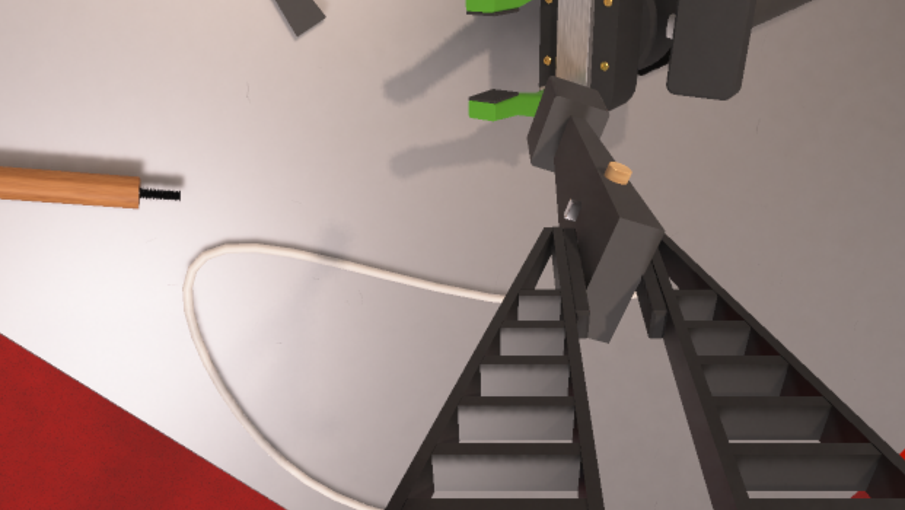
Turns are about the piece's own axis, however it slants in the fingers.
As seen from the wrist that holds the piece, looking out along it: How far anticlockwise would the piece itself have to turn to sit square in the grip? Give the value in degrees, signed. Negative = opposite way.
18.4
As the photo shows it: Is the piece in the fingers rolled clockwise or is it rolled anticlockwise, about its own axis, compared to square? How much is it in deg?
Clockwise, 18.4 degrees
